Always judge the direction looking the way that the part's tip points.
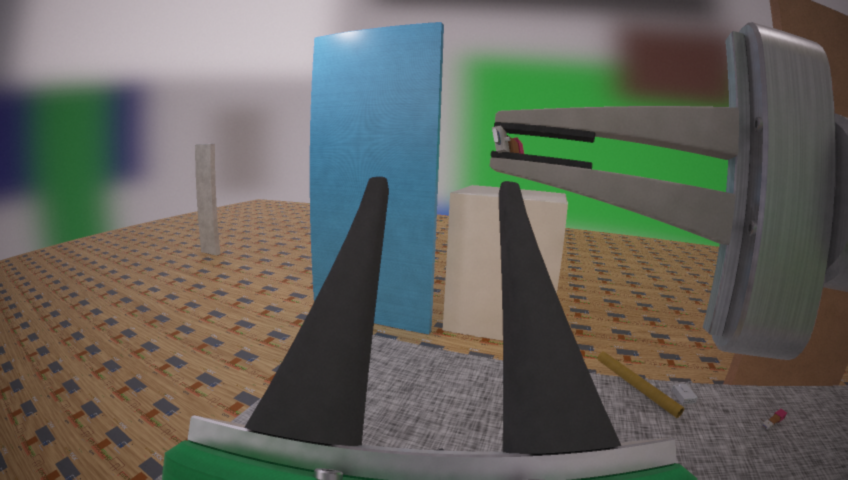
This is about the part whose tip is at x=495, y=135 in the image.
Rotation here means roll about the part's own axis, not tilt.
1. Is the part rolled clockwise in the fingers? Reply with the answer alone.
yes
